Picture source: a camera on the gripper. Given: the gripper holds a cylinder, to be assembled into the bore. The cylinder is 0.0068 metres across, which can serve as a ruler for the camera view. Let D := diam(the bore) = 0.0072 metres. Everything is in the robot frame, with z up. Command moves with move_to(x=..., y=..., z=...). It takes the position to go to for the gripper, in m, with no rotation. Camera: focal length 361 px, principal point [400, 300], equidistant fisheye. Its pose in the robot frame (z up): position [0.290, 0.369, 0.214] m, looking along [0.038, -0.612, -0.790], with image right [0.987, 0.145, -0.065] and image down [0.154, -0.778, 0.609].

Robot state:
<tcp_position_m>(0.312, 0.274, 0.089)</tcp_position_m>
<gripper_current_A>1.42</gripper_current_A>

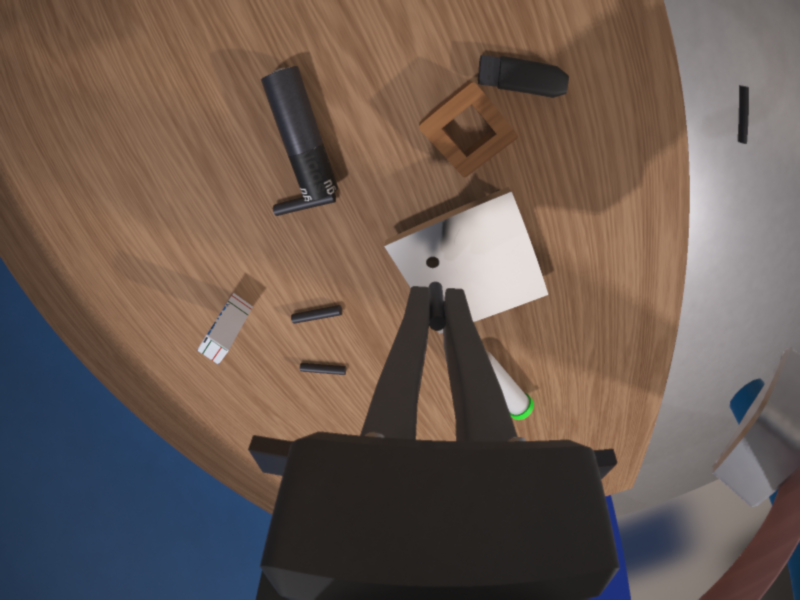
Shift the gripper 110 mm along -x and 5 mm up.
move_to(x=0.202, y=0.274, z=0.094)

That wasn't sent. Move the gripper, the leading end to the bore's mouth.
move_to(x=0.310, y=0.277, z=0.071)

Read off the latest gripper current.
1.42 A
